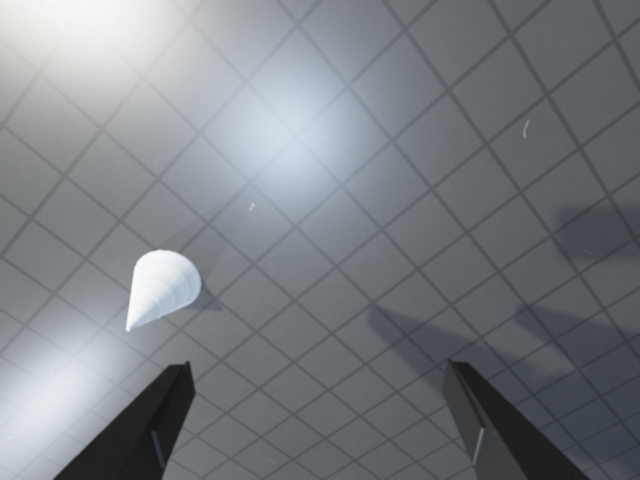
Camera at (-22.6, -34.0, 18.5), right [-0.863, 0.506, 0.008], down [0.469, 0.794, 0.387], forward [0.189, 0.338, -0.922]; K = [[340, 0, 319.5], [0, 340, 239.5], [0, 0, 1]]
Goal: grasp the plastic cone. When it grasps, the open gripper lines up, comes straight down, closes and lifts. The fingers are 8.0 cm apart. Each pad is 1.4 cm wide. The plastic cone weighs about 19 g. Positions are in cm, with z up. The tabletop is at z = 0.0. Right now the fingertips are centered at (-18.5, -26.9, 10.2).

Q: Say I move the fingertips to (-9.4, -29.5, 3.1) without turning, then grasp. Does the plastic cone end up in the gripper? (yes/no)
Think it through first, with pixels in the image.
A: Open fingertips: (73, 311) and (222, 310)
Their height above the table: 3.1 cm
Way in: clear.
The fingers overlap it by 1.7 cm from their tips.
Width at the pads: 1.4 cm
Once gripped, the pads press on it about 20° from head-on.
Weight: about 19 g
Center of mass: (159, 290), 0.1 cm horizontally from the middle of where it's gripped
The pads can hold that.
Answer: yes
